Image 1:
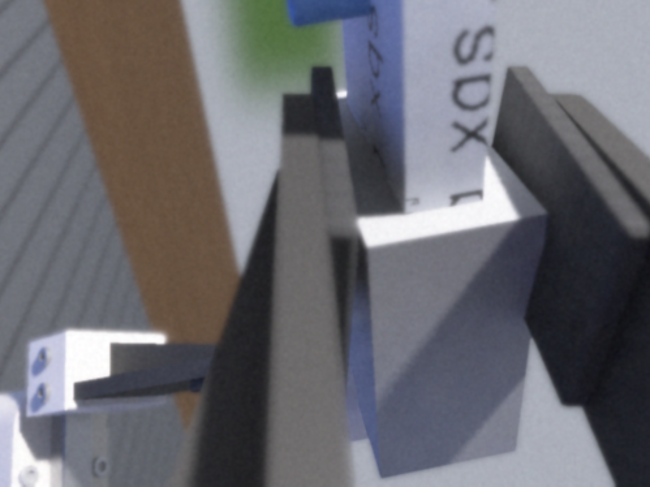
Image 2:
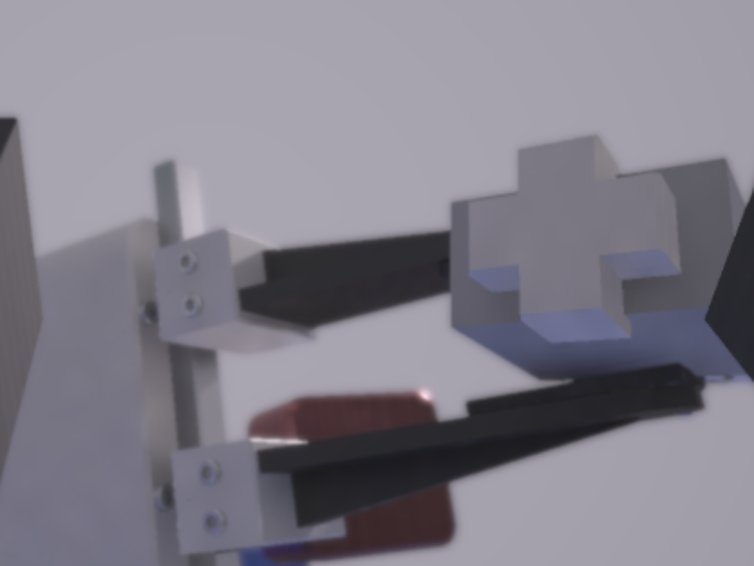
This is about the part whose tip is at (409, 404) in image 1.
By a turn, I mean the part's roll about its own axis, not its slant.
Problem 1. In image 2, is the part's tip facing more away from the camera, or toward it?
toward
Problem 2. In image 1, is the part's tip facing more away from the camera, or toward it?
away
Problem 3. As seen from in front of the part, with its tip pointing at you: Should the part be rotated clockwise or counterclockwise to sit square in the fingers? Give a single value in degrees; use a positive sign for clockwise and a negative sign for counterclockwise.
-8
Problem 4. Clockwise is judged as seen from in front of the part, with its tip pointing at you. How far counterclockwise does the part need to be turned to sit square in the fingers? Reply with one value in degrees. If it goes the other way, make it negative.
8
